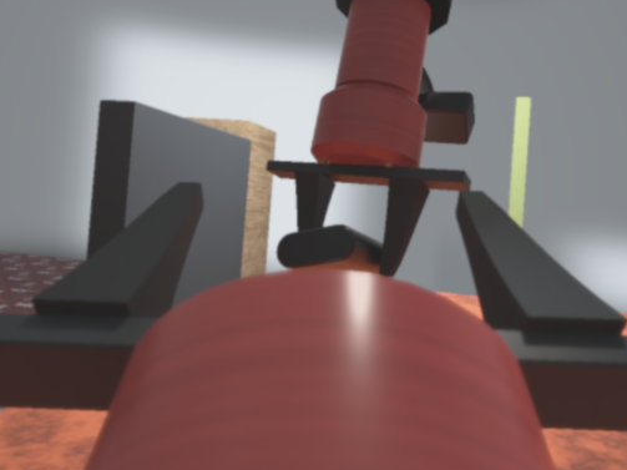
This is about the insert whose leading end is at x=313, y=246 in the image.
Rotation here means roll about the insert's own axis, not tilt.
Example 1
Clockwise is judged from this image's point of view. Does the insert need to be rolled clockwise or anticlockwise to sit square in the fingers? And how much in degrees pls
16 deg clockwise

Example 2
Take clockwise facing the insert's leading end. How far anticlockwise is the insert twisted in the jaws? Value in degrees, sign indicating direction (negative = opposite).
+16
